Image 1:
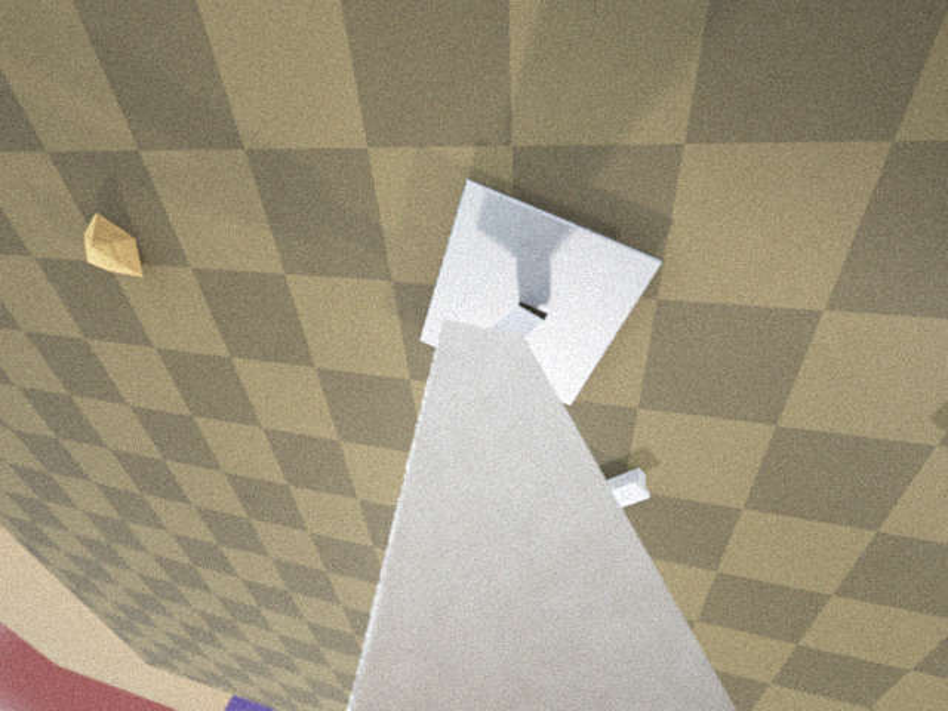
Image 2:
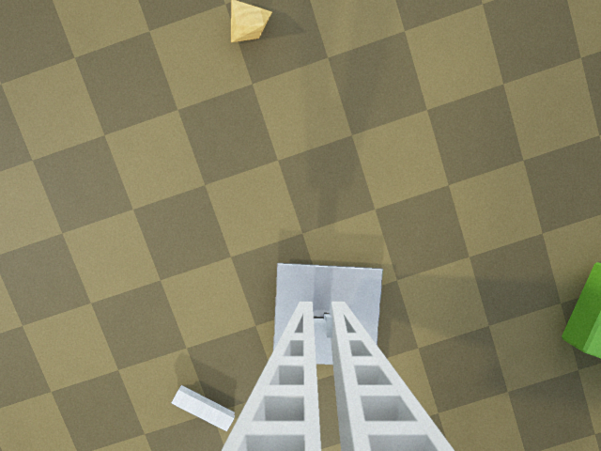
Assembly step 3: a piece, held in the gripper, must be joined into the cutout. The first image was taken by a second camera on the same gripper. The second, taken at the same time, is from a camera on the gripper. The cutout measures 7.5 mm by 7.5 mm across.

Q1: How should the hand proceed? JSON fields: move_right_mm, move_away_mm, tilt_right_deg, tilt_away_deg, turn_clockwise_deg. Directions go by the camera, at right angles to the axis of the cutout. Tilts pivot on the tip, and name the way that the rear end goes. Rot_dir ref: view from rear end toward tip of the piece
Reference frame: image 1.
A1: {"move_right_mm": 0.0, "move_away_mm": -0.1, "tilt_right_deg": 17, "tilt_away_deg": -1, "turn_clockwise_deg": 3}
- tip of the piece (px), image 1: [526, 324]
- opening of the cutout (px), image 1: [528, 319]
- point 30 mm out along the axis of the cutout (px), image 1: [500, 396]
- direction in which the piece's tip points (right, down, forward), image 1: [0.54, -0.45, 0.71]
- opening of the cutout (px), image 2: [320, 320]
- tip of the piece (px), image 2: [320, 322]
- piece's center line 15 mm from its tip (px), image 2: [321, 324]
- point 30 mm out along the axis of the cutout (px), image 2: [324, 350]
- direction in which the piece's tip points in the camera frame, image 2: [0.02, 0.18, 0.98]
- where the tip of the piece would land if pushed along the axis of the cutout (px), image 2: [320, 320]
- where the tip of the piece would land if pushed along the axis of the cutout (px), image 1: [528, 319]

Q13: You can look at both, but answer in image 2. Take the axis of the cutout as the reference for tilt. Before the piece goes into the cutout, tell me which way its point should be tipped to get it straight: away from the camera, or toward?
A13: Toward

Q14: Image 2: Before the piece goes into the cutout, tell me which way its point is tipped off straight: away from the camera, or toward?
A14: Away
